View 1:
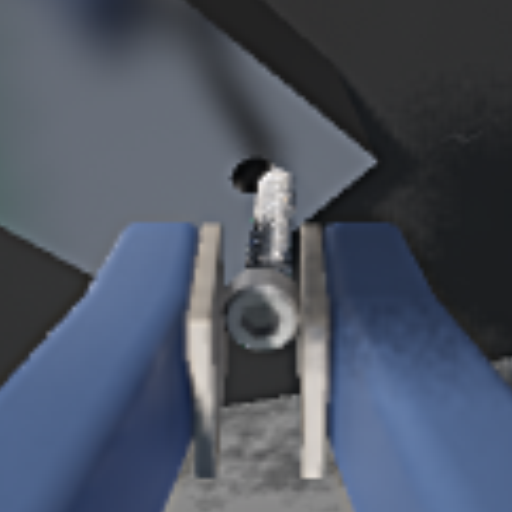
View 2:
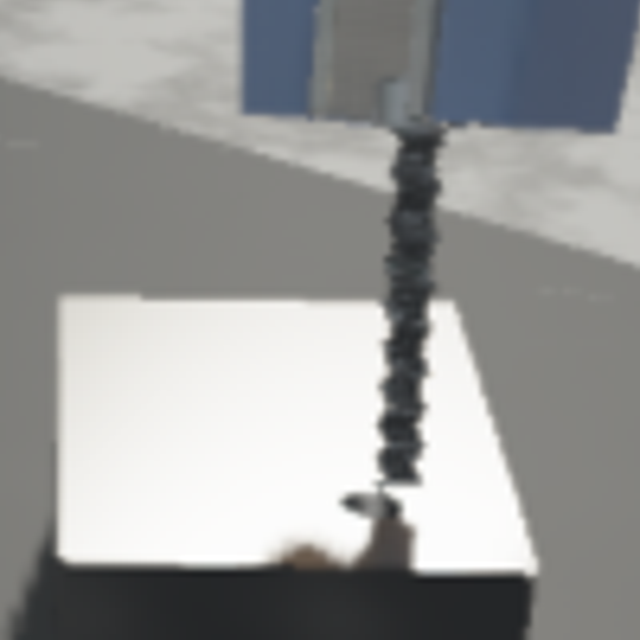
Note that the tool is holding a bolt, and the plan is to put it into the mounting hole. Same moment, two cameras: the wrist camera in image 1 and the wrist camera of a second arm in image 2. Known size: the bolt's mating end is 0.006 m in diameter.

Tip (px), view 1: x=277, y=186
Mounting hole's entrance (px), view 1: x=253, y=175
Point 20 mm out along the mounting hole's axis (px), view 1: x=279, y=261
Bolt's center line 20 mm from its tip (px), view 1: x=270, y=243
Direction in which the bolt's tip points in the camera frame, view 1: [0.05, -0.49, 0.87]
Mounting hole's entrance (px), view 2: x=370, y=504
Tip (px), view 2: x=397, y=487
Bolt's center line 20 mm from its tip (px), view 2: x=409, y=290
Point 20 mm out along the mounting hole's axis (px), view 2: x=388, y=324
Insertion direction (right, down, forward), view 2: [0.02, 0.87, 0.49]
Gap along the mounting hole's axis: 3.1 mm
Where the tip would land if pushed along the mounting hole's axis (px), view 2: x=395, y=514
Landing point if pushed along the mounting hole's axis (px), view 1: x=273, y=174
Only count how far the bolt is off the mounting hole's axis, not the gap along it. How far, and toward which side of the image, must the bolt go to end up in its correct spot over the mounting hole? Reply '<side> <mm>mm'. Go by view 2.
left 2.5mm
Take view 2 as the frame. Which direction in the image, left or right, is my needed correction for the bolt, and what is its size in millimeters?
Left, 2.5 mm
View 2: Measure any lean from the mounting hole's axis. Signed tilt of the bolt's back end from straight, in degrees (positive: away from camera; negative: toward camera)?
+22°
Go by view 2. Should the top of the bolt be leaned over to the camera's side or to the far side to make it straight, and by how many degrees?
To the camera's side, 22 degrees.
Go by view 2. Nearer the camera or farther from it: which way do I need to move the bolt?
Farther from it.
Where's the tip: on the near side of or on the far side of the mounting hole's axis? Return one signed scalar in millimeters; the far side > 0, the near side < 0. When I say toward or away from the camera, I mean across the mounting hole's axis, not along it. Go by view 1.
0.9
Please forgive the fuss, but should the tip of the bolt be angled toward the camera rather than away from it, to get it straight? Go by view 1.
Yes
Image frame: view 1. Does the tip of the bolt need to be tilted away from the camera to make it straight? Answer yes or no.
no
